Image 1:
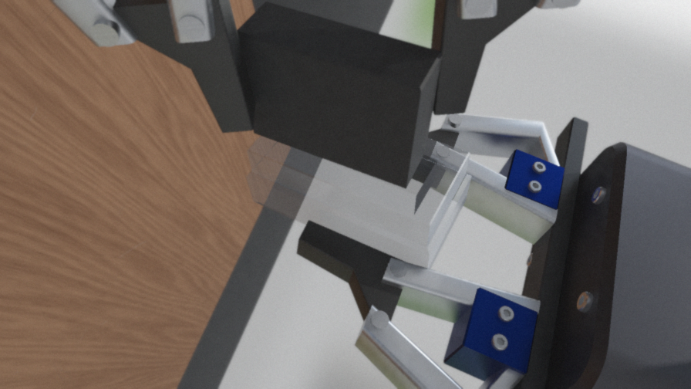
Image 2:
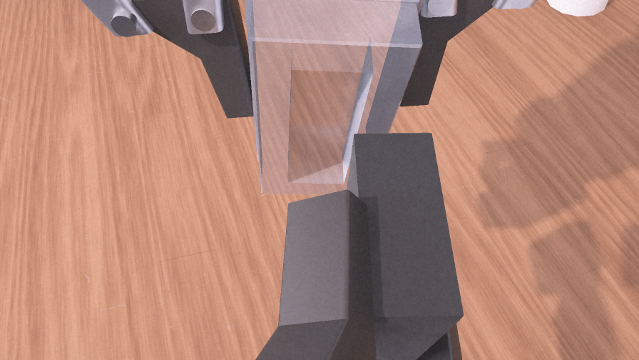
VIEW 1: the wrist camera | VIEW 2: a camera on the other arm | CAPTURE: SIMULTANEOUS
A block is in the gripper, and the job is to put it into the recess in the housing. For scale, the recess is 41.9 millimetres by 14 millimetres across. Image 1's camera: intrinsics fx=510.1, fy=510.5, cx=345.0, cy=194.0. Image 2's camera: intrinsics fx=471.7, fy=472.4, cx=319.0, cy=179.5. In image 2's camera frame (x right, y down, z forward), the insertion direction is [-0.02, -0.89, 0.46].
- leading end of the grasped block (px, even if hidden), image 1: (338, 143)
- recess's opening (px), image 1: (357, 150)
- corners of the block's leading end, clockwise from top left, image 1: (280, 105), (422, 153), (404, 187), (257, 133)
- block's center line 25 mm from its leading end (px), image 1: (337, 60)
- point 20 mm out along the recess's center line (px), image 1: (355, 94)
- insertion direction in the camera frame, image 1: [0.04, 0.62, 0.78]
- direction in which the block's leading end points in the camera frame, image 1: [0.00, 0.60, 0.80]
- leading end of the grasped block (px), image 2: (377, 191)
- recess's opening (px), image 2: (322, 137)
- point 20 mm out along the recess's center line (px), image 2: (325, 227)
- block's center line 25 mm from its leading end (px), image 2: (390, 320)
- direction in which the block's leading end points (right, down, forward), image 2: [-0.02, -0.87, 0.50]
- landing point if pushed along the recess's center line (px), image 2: (373, 137)
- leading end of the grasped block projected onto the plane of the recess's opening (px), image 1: (340, 177)
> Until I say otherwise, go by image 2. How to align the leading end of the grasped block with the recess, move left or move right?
left
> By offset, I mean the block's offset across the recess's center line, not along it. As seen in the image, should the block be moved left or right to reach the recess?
Left
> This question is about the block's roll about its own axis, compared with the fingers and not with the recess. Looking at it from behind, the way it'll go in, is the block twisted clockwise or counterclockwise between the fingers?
clockwise
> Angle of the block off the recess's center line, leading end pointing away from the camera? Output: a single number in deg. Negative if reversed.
+2.5
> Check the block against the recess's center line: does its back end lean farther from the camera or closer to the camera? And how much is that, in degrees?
closer, 2.5°
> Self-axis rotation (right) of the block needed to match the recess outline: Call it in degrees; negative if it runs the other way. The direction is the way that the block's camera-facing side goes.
+3.6
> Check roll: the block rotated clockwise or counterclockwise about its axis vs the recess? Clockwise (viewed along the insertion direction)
counterclockwise
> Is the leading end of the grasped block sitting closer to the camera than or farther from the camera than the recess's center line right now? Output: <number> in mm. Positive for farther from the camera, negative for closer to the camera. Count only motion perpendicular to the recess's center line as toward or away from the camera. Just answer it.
+0.9
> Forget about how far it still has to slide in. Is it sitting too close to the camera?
No
